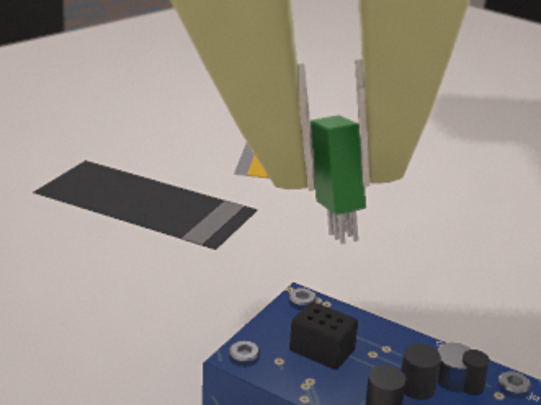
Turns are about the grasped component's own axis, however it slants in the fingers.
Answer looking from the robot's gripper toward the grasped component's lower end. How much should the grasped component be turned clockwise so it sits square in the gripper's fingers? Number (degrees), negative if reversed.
22.8
